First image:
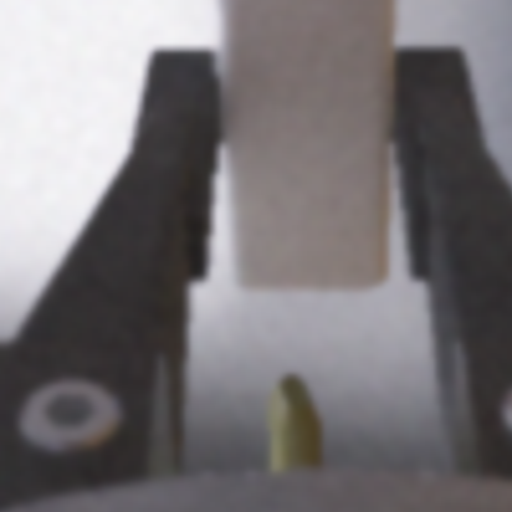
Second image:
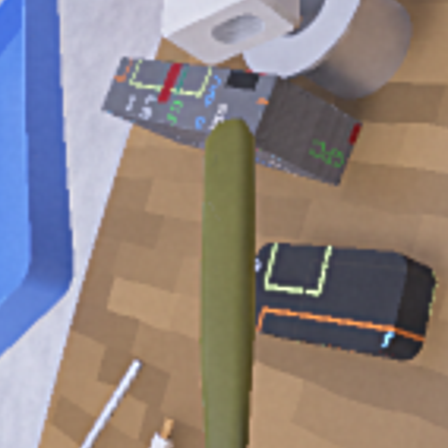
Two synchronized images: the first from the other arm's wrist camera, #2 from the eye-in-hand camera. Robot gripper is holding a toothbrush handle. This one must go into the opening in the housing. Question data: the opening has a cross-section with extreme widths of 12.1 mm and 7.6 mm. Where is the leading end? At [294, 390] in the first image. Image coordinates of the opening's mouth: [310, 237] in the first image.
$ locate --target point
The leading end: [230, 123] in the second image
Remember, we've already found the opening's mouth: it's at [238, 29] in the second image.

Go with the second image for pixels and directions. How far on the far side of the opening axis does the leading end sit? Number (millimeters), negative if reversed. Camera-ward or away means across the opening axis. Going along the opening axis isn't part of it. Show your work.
The second image: leading end at [230, 123], opening at [238, 29]
The first image: leading end at [294, 390], opening at [310, 237]
Let g be the gap along the axis, d the offset away from the second image's camera, and s the offset to the right in the second image
s ≈ -1.0 mm
In the second image it looks 17.9 mm out along the axis: 0.81 g + 0.58 d = 17.9
In the first image it looks 19.0 mm out along the axis: 0.79 g - 0.4 d + 0.47 s = 19.0
Solving: g = 23.6 mm, d = -2.1 mm
Answer: -2.1

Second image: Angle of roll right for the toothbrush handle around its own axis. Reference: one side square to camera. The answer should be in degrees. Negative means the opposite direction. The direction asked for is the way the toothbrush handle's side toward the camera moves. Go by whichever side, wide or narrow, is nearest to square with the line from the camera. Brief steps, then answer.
Across its leading end, its midline runs from [216, 126] to [244, 120]
Square to the camera, that would run from [214, 123] to [246, 123]
So it's rolled about 24° left
Answer: -24

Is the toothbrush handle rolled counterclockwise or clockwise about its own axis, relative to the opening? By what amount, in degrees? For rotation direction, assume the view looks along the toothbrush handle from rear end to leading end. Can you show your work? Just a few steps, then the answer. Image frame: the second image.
Across its leading end, its midline runs from [216, 126] to [244, 120]
Matched to the opening, that would run from [218, 128] to [242, 118]
So it's rolled about 16° clockwise
Answer: Clockwise, 16 degrees

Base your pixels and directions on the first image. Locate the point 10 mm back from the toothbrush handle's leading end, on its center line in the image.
[296, 445]

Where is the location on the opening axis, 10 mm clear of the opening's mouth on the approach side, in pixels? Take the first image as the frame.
[311, 303]

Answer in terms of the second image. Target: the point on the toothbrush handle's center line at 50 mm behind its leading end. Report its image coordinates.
[226, 384]

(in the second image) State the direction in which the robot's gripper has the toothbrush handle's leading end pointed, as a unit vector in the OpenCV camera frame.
[-0.02, -0.98, 0.22]

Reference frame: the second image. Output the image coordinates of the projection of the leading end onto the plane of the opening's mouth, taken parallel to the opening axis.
[233, 23]

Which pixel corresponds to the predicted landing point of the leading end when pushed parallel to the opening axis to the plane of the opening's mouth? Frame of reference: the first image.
[290, 240]

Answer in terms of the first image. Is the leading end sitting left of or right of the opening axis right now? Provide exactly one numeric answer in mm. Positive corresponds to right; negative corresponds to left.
-2.3

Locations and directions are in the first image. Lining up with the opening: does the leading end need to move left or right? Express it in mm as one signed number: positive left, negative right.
-2.3
